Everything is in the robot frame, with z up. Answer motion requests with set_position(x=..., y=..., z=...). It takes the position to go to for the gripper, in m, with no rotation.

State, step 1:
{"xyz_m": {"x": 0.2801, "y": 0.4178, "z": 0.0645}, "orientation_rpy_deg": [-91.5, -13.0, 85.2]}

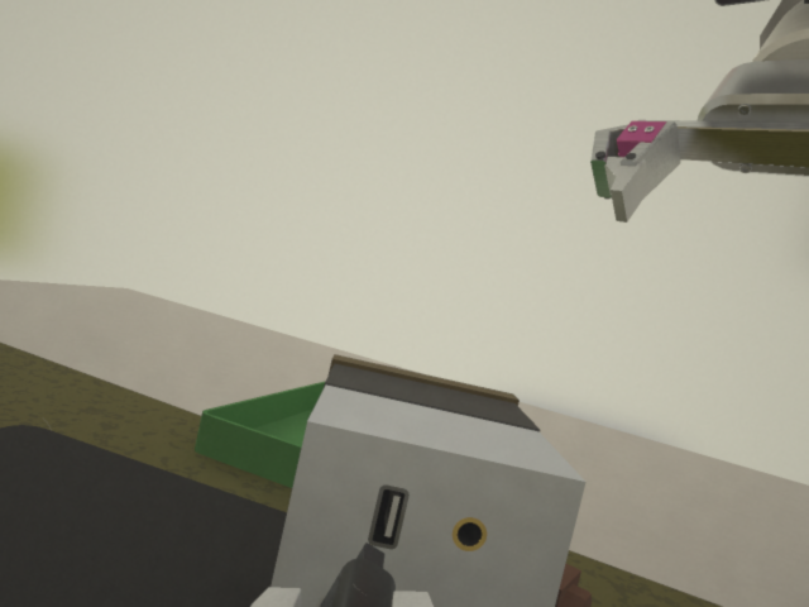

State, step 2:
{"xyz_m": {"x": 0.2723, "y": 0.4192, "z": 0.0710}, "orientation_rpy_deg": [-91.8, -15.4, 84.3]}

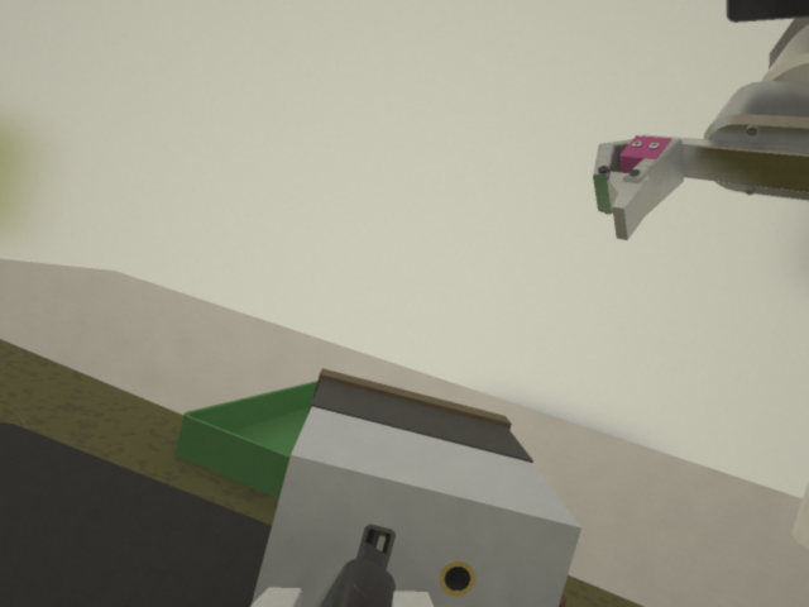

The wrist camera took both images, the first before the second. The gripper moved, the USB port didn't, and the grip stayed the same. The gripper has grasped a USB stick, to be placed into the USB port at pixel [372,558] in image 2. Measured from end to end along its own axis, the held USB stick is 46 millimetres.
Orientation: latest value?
[-91.8, -15.4, 84.3]
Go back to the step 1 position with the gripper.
set_position(x=0.2801, y=0.4178, z=0.0645)
